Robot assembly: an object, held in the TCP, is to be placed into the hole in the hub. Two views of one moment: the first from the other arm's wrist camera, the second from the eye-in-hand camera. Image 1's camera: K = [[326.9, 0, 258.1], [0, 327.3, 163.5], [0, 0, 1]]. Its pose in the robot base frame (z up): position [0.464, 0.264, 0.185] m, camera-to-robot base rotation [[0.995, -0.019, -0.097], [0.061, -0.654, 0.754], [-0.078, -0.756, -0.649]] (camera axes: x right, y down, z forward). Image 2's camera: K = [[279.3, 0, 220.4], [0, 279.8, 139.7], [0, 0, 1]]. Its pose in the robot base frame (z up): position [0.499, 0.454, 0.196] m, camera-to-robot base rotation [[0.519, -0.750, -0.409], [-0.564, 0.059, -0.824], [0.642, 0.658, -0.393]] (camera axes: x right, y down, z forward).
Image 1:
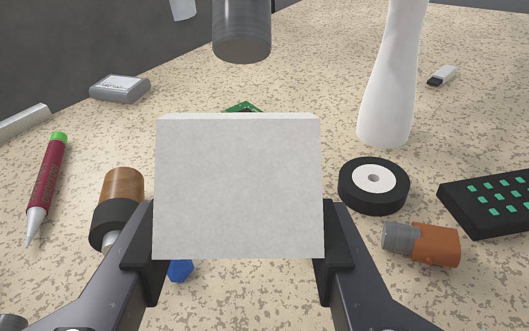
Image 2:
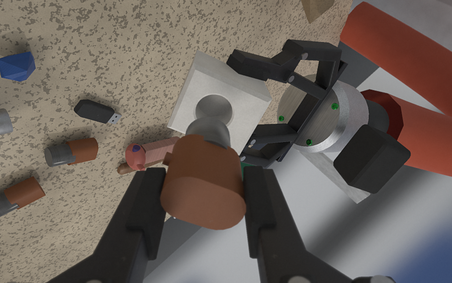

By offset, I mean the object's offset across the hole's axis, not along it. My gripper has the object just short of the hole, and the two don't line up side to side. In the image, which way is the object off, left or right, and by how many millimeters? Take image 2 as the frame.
Left, 2 mm
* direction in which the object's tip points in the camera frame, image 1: [0.01, 0.99, -0.12]
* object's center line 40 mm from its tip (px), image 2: (203, 202)
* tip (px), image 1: (242, 52)
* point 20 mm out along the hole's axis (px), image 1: (242, 67)
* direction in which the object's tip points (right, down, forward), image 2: [-0.01, -0.49, 0.87]
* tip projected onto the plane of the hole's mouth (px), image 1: (242, 134)
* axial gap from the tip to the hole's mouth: 26 mm
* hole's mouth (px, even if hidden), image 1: (242, 133)
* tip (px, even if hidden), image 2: (207, 136)
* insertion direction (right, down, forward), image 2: [-0.02, -0.49, 0.87]
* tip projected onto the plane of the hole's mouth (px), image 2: (209, 111)
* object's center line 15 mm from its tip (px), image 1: (241, 6)
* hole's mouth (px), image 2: (213, 113)
